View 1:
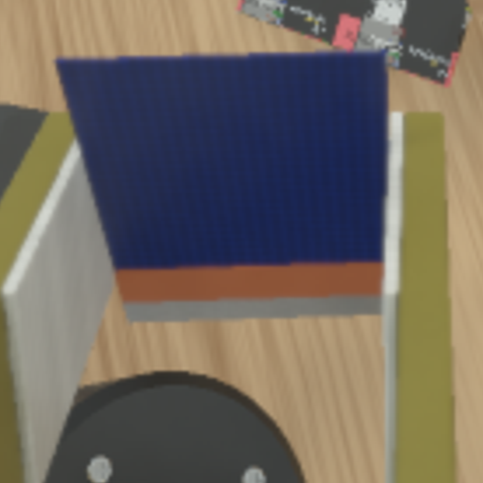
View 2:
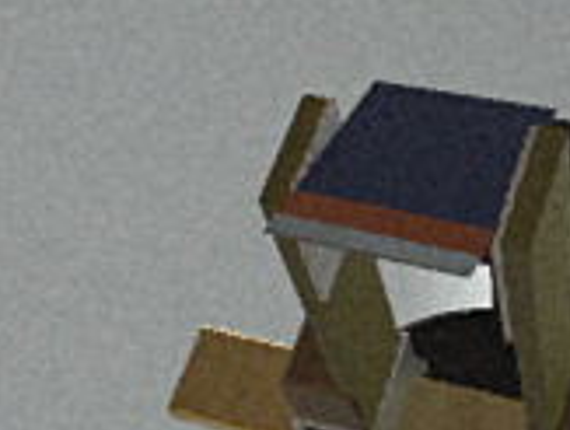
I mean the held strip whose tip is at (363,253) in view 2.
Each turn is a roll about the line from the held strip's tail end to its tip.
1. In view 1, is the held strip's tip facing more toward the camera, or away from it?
Away
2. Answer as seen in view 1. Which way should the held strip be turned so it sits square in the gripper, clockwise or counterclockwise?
Clockwise
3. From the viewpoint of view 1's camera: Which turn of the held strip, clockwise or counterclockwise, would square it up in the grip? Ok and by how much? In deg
Clockwise, 2°
